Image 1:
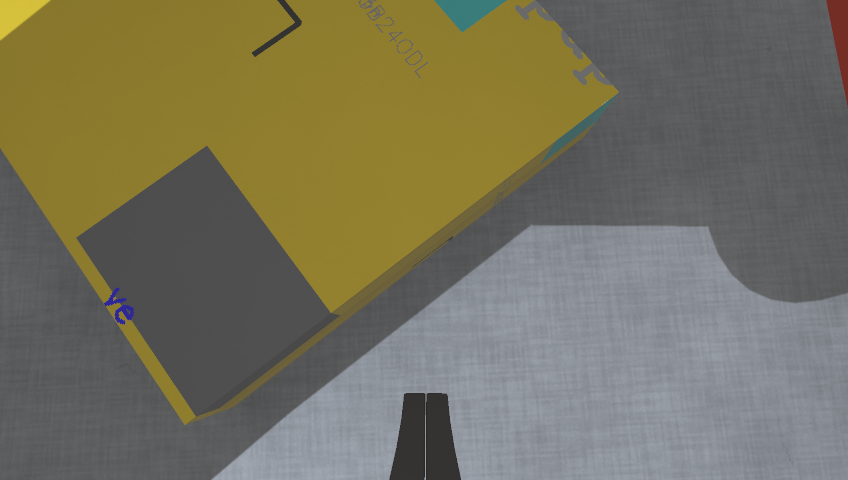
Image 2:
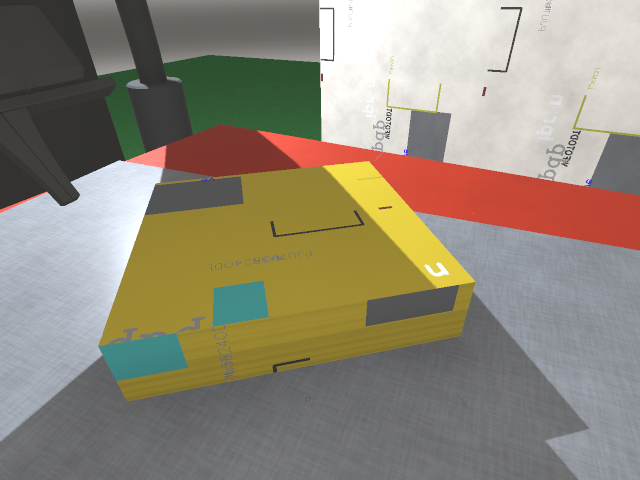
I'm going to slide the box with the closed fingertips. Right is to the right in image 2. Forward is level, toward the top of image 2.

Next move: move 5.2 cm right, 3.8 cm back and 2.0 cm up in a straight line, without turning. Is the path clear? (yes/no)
yes
